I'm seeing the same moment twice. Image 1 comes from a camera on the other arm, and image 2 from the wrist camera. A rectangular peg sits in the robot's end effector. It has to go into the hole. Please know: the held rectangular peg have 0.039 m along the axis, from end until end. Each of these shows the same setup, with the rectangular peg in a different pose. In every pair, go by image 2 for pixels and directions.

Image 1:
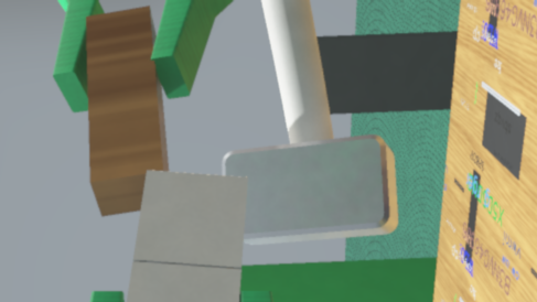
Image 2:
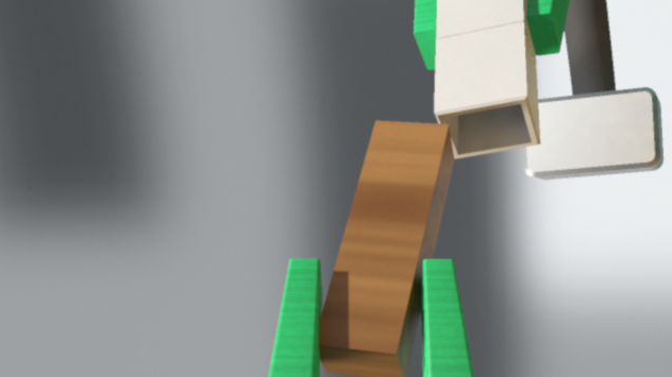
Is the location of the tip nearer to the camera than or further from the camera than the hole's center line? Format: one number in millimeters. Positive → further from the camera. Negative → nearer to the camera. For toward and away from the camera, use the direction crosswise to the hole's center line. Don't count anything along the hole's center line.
-2
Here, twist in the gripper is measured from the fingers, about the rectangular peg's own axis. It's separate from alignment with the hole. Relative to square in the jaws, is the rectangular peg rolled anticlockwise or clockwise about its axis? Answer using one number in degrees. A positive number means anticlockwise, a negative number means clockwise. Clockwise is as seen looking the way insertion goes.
10
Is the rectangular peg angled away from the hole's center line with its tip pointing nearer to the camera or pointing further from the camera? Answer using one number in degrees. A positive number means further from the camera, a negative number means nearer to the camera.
-2
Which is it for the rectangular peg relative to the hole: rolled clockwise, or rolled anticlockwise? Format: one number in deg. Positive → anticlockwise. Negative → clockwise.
-9
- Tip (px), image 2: (415, 140)
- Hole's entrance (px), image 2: (488, 130)
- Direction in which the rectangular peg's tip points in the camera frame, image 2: [0.21, -0.84, 0.49]

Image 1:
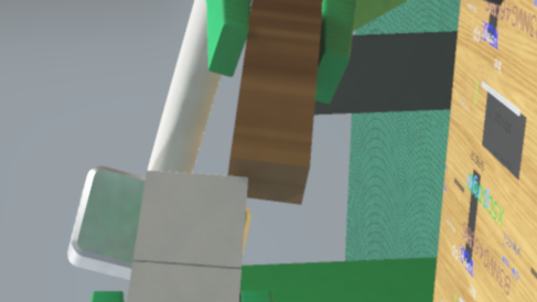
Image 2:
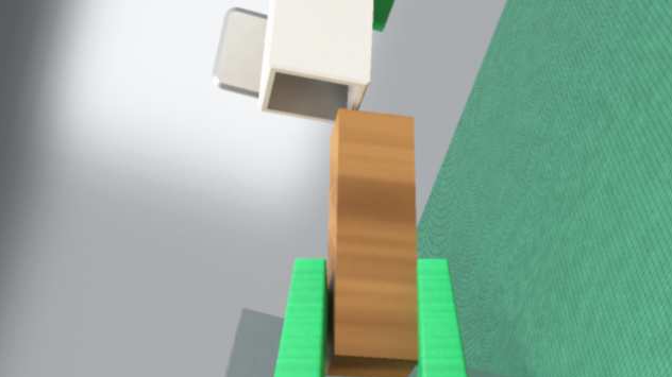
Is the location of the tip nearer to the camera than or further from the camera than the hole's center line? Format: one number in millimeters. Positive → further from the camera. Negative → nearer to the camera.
6
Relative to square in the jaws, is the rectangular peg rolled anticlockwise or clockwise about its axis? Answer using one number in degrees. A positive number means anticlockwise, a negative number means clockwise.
-11
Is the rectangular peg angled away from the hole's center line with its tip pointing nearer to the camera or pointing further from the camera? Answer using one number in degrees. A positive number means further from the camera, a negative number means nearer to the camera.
-1
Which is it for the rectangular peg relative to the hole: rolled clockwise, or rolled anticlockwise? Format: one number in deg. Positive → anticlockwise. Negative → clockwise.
3
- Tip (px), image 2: (371, 128)
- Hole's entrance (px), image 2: (312, 98)
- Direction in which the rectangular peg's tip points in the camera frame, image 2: [-0.01, -0.90, 0.43]

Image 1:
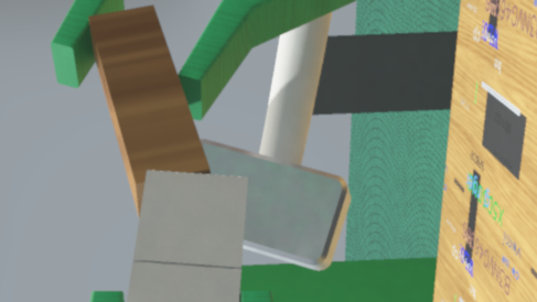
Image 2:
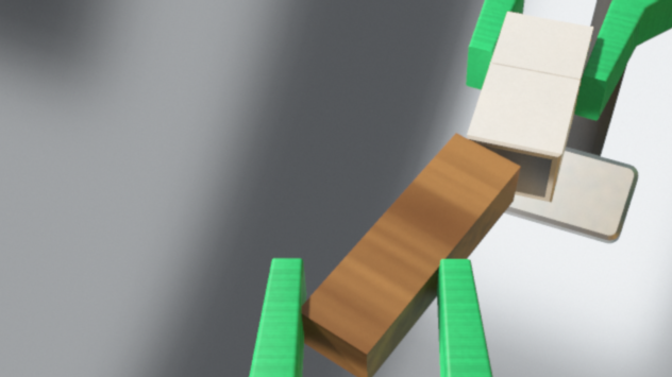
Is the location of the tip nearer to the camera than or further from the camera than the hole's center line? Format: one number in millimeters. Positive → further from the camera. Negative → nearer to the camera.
-2
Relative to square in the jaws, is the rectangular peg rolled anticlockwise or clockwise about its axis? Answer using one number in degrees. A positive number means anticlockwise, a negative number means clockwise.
0
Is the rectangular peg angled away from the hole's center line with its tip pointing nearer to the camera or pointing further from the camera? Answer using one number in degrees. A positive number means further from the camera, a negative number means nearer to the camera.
-2
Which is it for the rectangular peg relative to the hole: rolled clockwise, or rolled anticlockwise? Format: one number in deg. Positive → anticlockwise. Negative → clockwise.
-2
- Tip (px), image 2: (485, 167)
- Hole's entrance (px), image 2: (509, 171)
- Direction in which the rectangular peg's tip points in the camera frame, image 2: [0.57, -0.68, 0.45]
